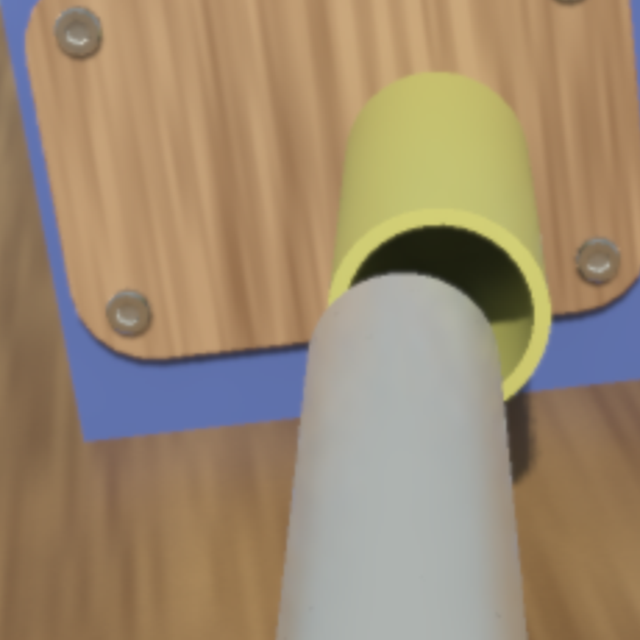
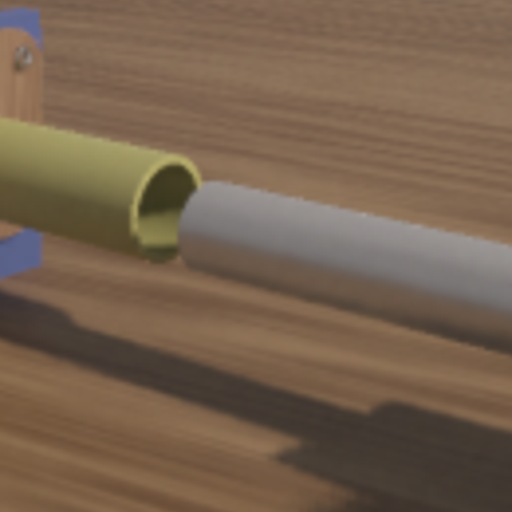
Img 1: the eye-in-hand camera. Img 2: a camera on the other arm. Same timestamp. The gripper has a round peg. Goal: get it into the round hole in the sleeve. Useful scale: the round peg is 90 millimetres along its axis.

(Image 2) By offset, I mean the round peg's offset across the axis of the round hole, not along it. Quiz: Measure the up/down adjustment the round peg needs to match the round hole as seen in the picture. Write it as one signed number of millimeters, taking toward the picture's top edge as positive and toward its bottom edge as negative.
+1 mm

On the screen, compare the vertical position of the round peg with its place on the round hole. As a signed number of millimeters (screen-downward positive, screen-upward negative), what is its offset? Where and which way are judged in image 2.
+1 mm

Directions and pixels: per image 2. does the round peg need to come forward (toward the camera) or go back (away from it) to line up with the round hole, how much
back, 3 mm

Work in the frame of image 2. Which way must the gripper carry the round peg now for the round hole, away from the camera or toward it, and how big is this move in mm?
Away from the camera, 3 mm.
